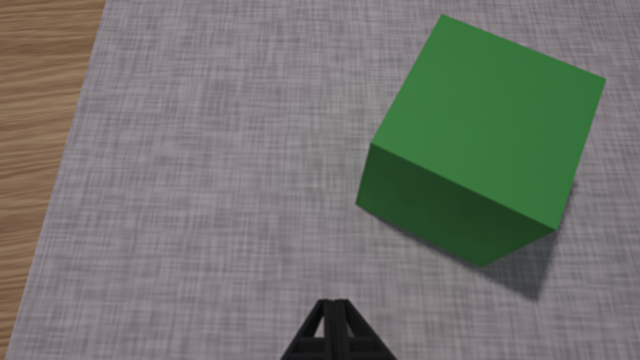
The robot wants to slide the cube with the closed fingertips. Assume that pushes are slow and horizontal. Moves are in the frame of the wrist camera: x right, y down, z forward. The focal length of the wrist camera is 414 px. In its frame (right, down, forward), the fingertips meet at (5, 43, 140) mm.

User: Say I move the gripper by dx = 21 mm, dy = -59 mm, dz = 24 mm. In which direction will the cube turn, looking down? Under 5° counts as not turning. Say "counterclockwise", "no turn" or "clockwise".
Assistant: clockwise
